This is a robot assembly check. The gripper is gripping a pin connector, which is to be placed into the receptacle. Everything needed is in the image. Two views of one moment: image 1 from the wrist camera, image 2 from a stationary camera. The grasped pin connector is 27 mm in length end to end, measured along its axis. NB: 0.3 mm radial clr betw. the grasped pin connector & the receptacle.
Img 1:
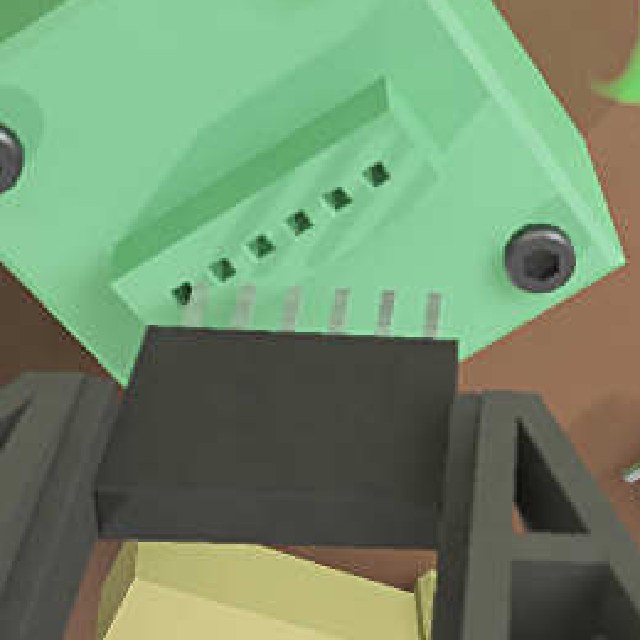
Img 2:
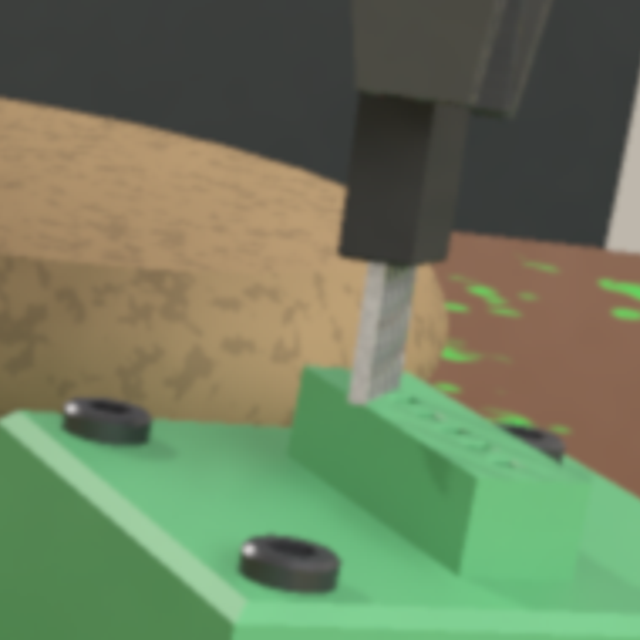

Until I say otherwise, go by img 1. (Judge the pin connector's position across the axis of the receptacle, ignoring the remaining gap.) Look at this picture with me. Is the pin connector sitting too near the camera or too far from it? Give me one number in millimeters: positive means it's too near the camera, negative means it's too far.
-4.1 mm
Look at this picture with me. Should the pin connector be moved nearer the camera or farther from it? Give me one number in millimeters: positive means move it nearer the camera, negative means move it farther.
+4.1 mm
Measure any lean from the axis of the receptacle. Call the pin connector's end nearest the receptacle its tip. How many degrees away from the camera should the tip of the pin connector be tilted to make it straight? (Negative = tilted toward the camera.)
3°
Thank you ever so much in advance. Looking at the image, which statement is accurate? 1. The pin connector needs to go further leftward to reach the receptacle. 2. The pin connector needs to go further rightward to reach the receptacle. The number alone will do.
1
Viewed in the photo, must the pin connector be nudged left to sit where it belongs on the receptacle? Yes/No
Yes
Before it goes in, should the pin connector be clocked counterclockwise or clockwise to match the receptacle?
counterclockwise
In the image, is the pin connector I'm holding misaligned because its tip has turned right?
Yes
